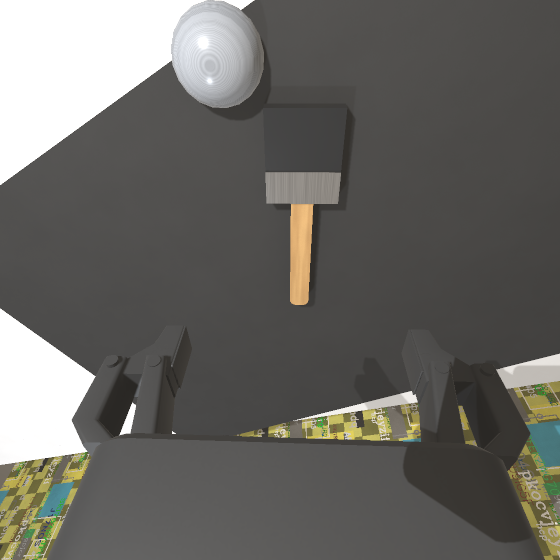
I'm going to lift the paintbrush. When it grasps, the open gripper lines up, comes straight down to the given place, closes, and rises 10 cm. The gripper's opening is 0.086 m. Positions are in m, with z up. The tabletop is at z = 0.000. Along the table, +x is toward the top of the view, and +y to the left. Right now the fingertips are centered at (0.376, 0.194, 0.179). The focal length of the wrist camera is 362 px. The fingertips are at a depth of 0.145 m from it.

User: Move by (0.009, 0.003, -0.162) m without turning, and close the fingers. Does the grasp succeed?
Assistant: No

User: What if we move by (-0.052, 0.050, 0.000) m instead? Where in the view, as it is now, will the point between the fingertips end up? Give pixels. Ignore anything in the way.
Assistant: (191, 406)

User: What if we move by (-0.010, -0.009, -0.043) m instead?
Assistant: (314, 288)

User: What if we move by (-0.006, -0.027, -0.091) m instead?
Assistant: (341, 231)

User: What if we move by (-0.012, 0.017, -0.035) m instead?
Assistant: (261, 301)

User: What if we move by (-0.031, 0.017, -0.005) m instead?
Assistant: (257, 374)

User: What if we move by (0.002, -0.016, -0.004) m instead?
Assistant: (335, 330)

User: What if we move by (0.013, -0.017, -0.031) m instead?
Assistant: (335, 267)

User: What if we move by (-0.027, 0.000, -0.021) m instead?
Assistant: (294, 344)
